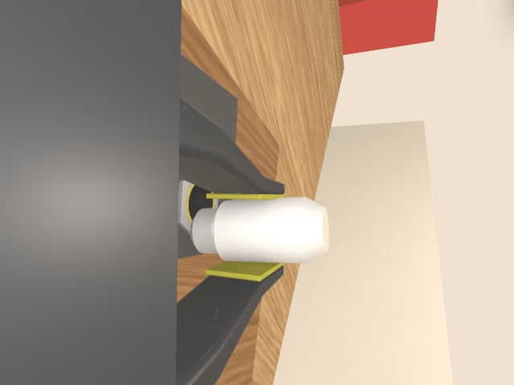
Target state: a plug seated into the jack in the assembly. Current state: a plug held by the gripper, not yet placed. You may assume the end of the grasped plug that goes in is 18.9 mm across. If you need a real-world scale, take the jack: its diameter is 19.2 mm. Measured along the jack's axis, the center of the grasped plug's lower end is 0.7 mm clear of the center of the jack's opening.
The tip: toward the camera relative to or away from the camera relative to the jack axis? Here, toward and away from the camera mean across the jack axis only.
Toward
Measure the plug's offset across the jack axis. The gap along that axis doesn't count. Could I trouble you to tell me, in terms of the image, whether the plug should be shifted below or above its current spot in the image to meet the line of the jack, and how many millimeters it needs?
Above, 11.7 mm
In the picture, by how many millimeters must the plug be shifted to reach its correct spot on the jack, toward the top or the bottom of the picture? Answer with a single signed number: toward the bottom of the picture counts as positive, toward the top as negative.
-11.7 mm
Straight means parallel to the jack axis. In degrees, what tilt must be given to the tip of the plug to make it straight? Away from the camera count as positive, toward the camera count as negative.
+2.2°
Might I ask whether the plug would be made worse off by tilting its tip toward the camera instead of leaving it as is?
Yes
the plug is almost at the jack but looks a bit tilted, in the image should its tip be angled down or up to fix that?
its tip should be angled up.
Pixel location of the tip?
(198, 230)
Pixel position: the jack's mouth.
(201, 203)
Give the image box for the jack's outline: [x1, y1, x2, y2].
[188, 181, 212, 225]
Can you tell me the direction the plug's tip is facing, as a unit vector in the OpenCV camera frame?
[-0.94, 0.05, 0.35]
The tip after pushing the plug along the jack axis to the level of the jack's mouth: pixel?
(197, 230)
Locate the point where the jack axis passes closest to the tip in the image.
(202, 203)
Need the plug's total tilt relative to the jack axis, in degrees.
4.5°
